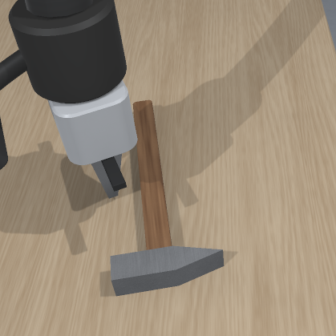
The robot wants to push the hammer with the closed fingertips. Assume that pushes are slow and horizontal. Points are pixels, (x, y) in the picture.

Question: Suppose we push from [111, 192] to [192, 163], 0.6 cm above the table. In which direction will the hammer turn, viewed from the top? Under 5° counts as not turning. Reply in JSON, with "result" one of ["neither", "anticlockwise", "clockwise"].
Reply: {"result": "clockwise"}
